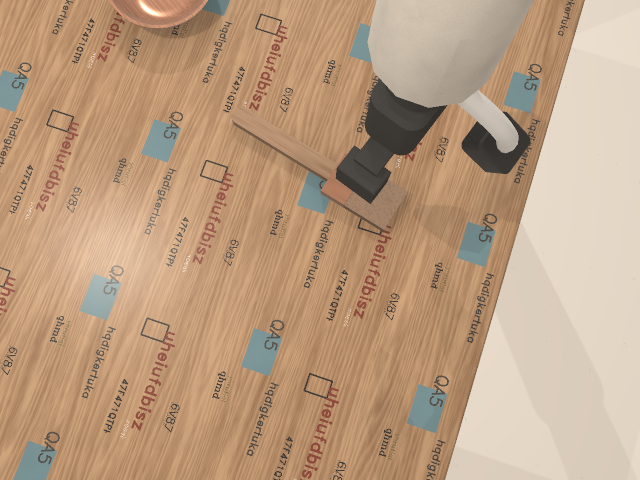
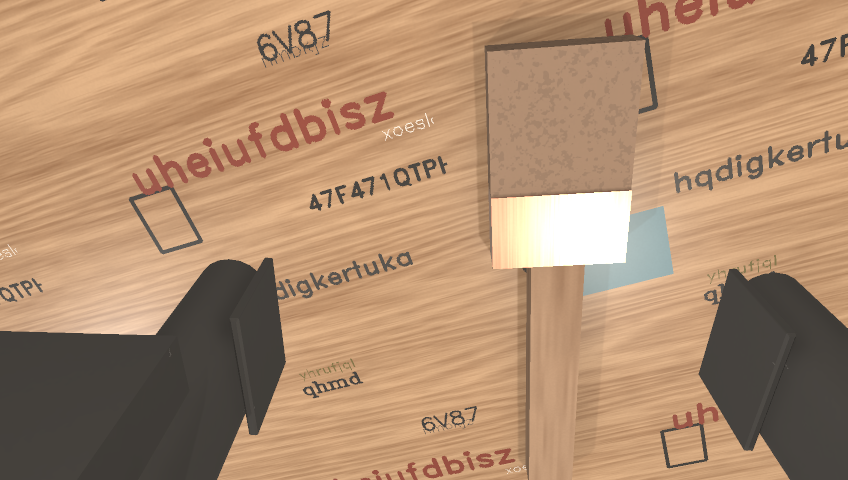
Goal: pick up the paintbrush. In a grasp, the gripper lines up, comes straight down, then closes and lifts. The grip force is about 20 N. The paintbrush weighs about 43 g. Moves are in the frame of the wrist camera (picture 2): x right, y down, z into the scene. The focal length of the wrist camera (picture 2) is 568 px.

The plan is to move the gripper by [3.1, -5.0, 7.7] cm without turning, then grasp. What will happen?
It's held firmly, and lifts cleanly.

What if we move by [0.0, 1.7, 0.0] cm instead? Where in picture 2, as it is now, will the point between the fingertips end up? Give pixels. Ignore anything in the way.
[496, 418]

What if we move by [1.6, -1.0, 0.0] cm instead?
[589, 260]
